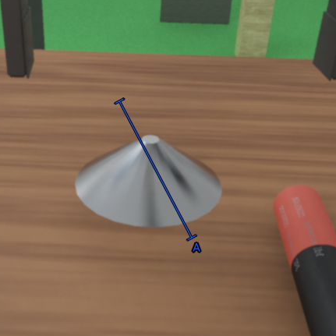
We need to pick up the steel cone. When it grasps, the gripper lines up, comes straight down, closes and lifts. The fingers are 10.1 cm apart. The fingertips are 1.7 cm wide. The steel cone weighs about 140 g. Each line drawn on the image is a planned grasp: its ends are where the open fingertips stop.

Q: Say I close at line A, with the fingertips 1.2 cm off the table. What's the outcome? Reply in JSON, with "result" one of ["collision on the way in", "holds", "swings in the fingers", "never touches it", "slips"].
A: {"result": "slips"}
